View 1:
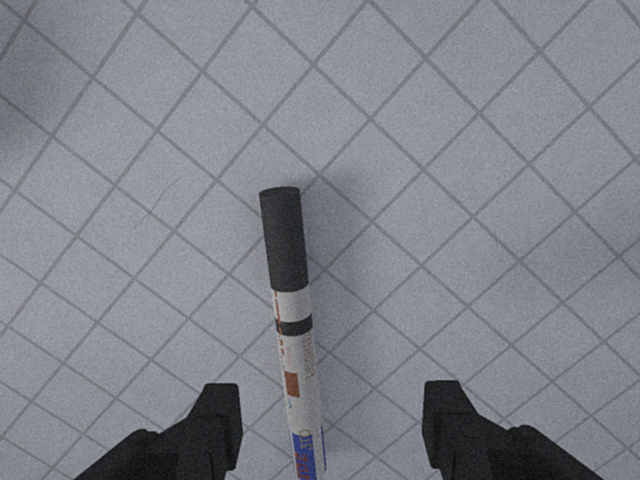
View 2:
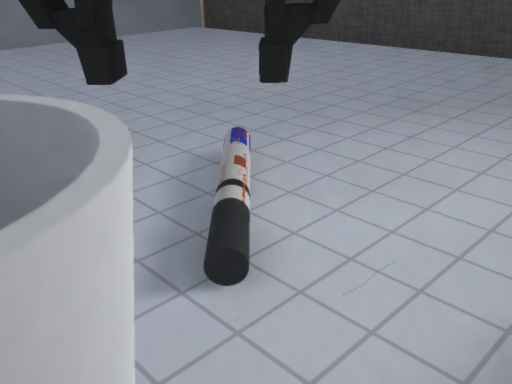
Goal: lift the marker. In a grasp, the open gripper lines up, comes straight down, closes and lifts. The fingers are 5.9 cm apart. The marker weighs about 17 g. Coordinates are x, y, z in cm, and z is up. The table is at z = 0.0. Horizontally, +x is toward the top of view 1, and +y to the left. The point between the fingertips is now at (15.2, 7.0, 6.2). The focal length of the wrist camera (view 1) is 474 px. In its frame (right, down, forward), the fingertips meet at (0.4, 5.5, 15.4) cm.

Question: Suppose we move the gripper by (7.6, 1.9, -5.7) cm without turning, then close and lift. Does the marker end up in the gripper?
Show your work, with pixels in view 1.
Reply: Open fingertips: (204, 148) and (357, 145)
Their height above the table: 0.5 cm
Way in: clear.
Between the pads: nothing. They close 0.7 cm to the side of it.
Answer: No
